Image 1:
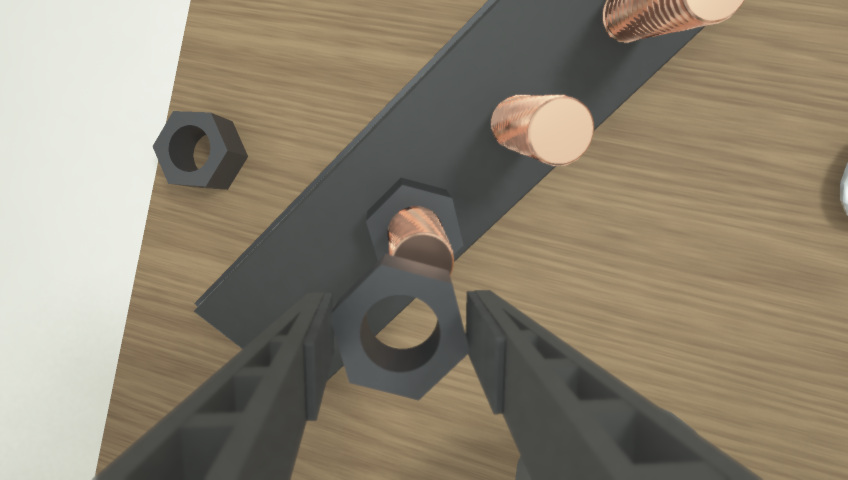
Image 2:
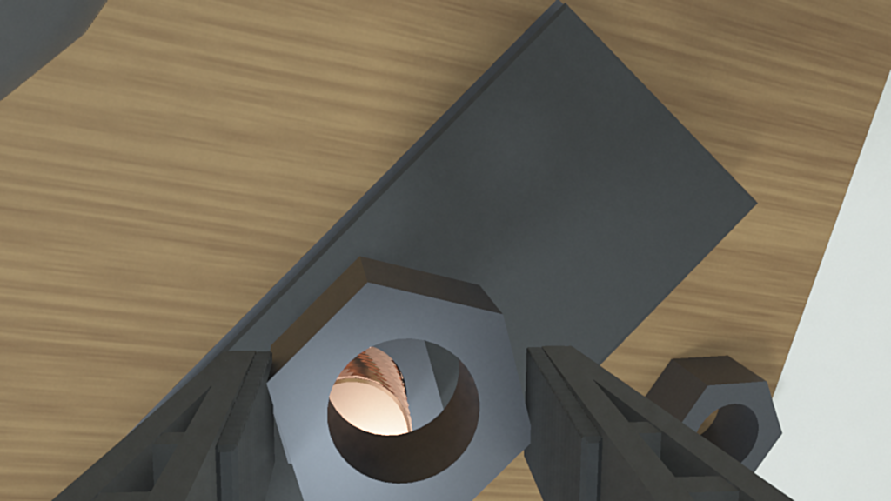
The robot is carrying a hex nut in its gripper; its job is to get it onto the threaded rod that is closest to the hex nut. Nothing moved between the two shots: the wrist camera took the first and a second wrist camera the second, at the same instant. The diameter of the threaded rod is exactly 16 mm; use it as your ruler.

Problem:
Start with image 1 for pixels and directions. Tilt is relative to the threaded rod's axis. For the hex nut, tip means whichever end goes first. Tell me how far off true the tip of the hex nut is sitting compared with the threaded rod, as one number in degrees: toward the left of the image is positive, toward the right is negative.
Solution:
-2.6°

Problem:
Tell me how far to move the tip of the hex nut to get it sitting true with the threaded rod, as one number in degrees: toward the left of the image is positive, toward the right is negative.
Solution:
2.6°

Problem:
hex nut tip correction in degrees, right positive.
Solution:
-2.6

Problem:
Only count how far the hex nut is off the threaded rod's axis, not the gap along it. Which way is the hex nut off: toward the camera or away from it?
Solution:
Away from the camera, 9.0 mm.

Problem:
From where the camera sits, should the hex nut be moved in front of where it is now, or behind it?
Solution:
in front

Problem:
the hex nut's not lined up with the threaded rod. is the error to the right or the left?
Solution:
to the left

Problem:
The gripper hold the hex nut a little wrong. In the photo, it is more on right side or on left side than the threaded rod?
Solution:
Left side

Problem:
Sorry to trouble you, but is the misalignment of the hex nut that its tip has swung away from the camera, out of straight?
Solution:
Yes

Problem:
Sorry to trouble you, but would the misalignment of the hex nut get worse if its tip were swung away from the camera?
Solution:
Yes

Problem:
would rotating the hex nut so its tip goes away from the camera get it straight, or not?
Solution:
no
